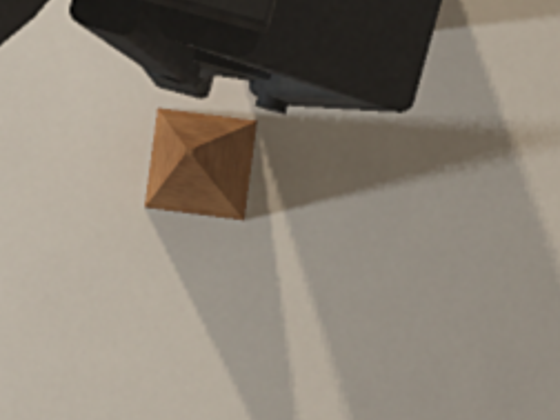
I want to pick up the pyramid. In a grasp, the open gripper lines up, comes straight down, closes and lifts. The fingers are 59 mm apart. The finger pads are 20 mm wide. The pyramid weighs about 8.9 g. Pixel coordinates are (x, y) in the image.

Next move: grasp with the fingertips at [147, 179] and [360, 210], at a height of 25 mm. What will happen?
It's held firmly, and lifts cleanly.
